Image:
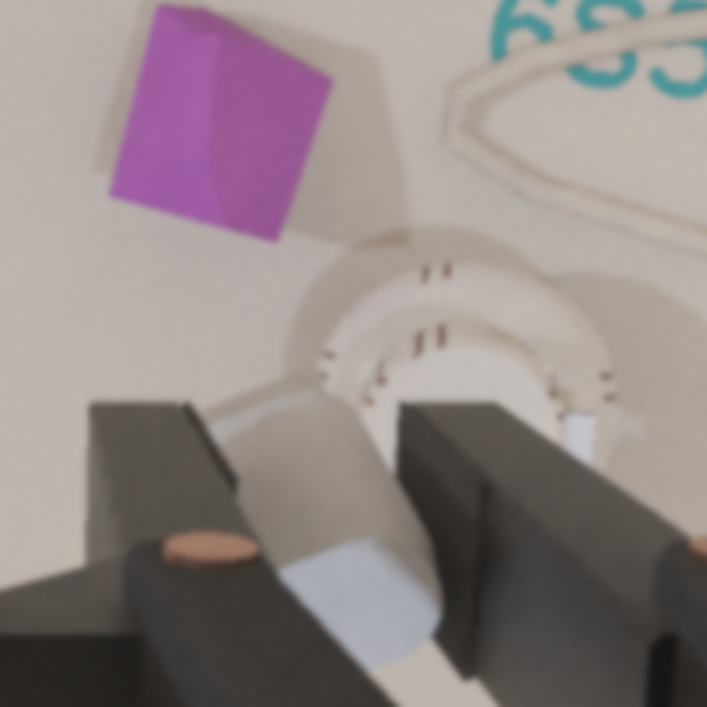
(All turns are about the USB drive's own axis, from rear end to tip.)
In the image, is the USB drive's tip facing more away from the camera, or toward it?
Away
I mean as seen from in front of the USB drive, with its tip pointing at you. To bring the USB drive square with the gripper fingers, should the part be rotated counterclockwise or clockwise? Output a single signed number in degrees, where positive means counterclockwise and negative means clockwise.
24.0
